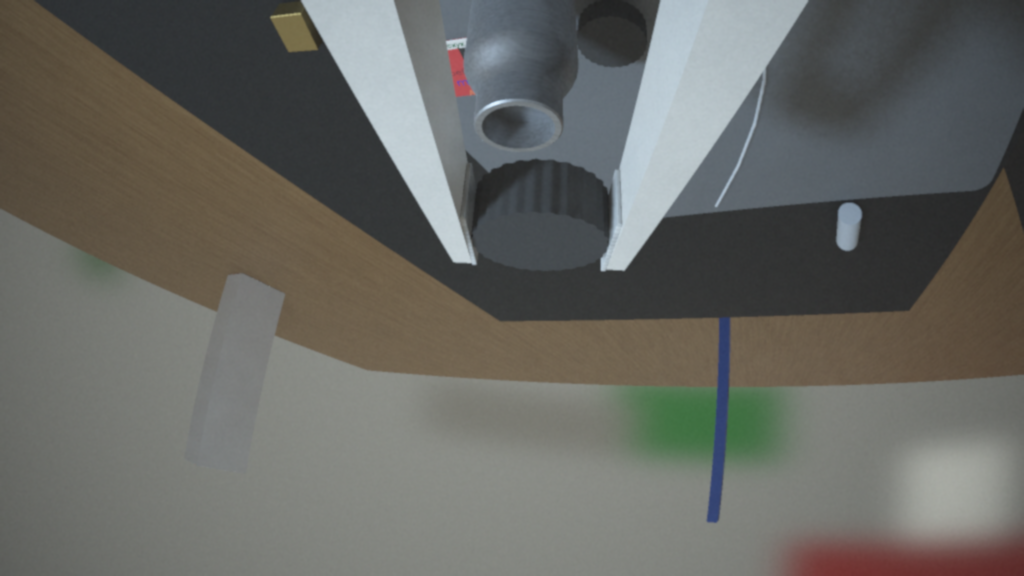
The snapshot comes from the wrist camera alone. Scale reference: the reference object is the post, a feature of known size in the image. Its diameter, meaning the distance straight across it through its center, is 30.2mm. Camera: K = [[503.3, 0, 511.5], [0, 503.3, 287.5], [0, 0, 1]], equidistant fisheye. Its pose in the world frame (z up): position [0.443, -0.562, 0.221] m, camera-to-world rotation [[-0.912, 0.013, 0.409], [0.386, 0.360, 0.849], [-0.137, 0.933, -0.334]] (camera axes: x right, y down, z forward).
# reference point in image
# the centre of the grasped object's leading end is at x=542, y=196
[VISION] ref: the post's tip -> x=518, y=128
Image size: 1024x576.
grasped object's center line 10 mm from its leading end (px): x=540, y=229
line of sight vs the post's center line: 54°
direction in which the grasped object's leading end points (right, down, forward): [0.06, -0.94, 0.34]
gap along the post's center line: 37 mm
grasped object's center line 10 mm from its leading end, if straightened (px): x=541, y=229
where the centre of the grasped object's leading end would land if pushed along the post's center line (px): x=543, y=92
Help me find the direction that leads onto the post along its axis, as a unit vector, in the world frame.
[0.08, -0.06, -0.99]
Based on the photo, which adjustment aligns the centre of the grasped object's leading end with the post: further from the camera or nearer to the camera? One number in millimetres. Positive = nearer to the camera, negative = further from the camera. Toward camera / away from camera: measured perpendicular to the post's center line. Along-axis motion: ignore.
-19
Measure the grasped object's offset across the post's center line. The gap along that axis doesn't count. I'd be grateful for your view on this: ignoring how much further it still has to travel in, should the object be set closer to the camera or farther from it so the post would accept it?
farther
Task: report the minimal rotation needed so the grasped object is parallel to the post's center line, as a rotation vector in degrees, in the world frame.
[-2, -1, 0]
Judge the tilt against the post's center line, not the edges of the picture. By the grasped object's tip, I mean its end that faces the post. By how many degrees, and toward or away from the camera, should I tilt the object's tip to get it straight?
2 degrees, toward the camera.
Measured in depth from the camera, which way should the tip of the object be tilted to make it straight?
Toward the camera
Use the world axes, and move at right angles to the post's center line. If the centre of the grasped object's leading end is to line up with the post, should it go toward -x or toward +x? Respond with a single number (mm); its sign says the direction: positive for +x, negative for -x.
+14
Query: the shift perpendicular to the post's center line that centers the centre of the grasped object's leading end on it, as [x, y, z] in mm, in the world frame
[14.4, 15.1, 0.2]
